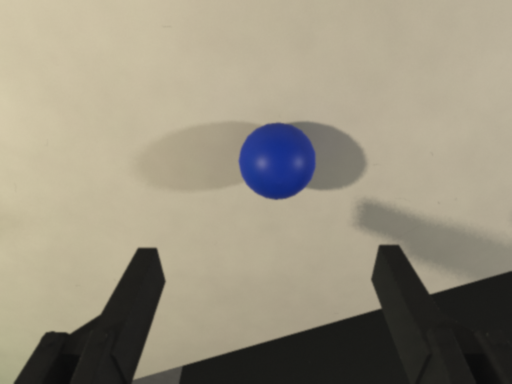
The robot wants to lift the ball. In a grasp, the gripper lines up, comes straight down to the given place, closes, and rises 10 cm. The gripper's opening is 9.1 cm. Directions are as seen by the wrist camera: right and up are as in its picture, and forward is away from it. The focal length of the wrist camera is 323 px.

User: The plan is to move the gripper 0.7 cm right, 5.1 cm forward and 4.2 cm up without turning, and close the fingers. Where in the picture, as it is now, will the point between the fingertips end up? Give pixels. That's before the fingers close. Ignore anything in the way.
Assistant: [275, 173]

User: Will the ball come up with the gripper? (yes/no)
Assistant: no
